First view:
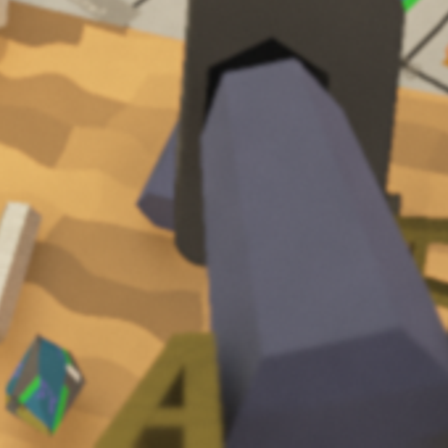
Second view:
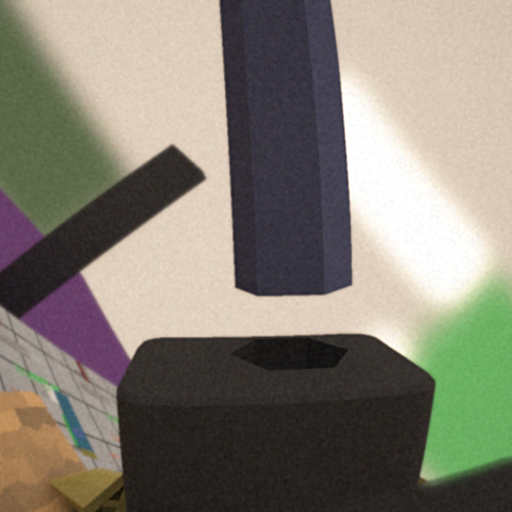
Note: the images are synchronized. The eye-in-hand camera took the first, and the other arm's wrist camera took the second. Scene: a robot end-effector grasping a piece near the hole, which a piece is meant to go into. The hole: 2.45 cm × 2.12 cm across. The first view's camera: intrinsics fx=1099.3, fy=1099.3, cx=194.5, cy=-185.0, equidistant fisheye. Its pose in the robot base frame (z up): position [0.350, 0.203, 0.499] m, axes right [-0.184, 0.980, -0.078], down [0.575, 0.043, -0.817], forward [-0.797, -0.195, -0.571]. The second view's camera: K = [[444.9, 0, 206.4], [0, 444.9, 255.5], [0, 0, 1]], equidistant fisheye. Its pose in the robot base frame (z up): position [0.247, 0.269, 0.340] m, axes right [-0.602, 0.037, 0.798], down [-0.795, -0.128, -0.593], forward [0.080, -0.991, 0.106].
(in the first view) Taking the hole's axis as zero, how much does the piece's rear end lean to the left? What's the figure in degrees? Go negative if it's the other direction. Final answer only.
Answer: 1
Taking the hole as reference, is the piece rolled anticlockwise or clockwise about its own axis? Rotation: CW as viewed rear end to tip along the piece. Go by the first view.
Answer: Clockwise
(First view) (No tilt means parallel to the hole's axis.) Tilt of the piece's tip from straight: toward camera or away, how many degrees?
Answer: Toward, 2°
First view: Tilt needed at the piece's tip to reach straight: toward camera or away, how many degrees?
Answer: Away, 2°
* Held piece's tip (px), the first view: (271, 124)
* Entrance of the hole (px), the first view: (266, 105)
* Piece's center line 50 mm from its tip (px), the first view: (303, 252)
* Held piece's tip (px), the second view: (293, 286)
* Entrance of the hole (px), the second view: (290, 352)
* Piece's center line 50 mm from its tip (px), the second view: (278, 38)
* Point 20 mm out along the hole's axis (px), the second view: (293, 252)
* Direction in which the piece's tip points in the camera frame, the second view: [0.05, 1.00, 0.08]
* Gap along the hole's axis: 13.3 mm
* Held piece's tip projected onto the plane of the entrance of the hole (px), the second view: (291, 352)
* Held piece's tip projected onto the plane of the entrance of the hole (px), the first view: (265, 104)
